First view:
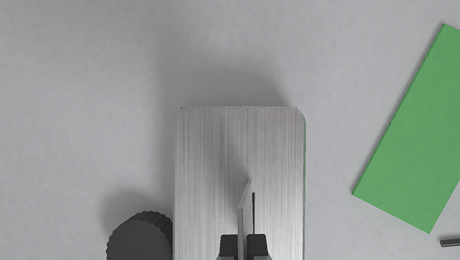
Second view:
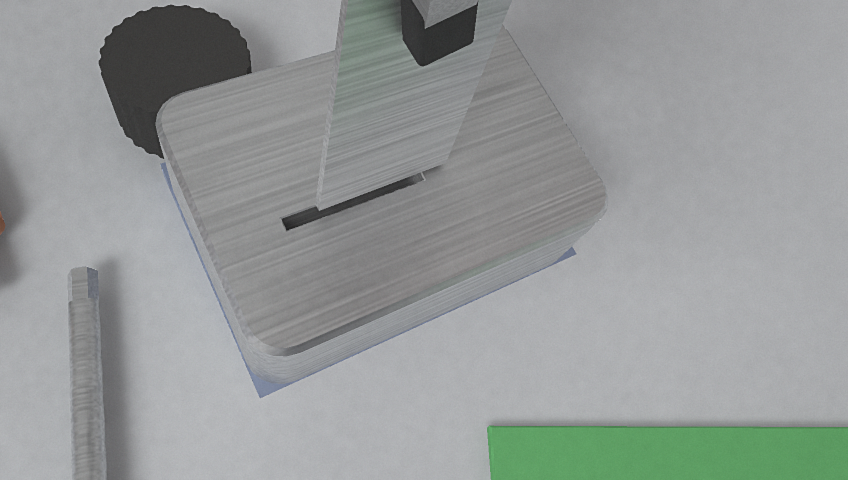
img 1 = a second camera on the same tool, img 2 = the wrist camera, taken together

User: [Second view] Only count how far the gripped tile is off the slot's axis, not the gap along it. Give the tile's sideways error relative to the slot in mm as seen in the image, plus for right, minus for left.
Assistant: +6 mm
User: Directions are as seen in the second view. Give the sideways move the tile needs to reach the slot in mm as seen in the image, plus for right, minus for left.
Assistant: -6 mm
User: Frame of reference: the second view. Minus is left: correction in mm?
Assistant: -6 mm
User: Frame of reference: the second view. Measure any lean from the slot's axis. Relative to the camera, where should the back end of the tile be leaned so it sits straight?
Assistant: Toward the camera
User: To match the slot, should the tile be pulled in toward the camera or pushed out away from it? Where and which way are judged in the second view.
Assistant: Pulled in
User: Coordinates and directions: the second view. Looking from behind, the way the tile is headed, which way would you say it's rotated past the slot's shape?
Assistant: Counterclockwise.
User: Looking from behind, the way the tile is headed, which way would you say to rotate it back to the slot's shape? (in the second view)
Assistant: Clockwise.
